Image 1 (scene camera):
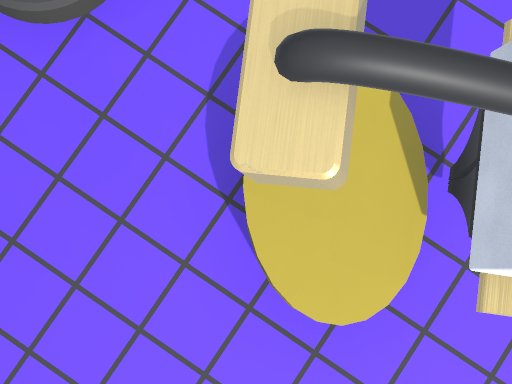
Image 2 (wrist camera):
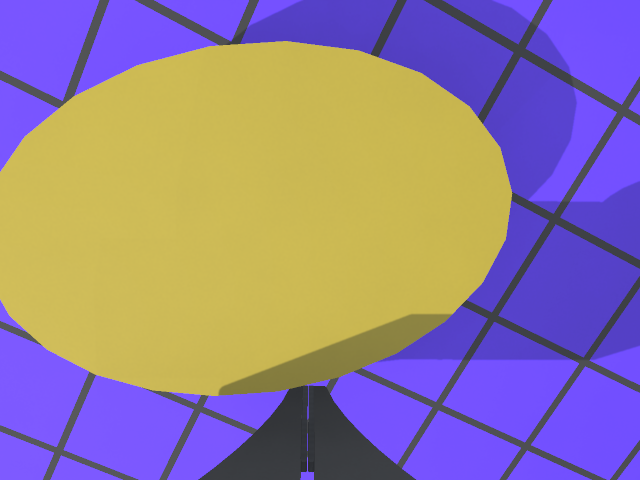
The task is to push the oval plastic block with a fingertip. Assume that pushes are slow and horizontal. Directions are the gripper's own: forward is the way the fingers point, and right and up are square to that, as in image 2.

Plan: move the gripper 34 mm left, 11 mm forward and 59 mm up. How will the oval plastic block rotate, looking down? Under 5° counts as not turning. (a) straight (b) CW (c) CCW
b

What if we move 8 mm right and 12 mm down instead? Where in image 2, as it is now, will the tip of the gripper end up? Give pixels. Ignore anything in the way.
[331, 417]

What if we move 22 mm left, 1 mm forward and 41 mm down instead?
[247, 475]

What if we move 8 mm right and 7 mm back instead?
[334, 405]

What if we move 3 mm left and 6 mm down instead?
[298, 403]

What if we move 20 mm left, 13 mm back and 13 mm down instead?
[242, 450]
